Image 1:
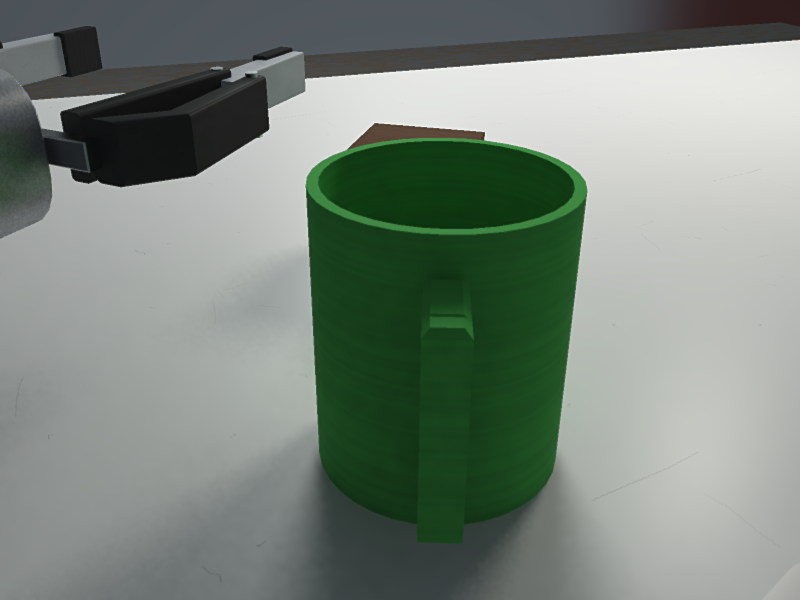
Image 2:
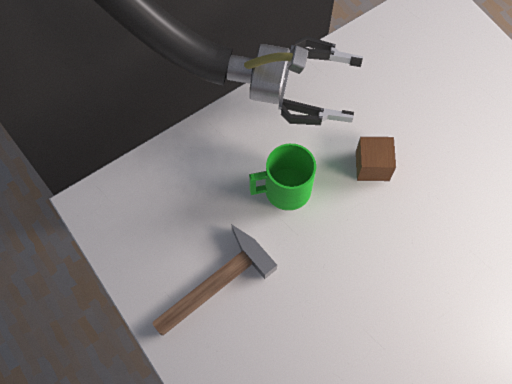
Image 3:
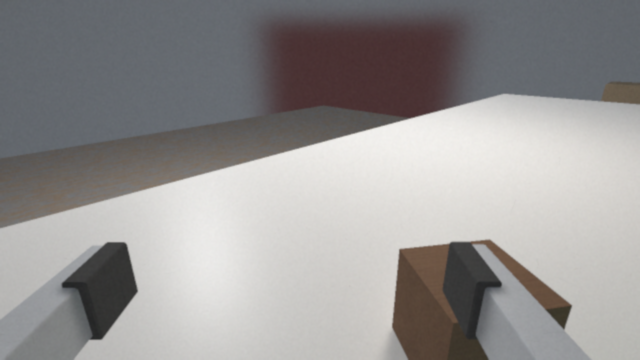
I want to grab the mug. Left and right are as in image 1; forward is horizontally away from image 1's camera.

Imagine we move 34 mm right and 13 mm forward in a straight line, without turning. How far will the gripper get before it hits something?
All the way
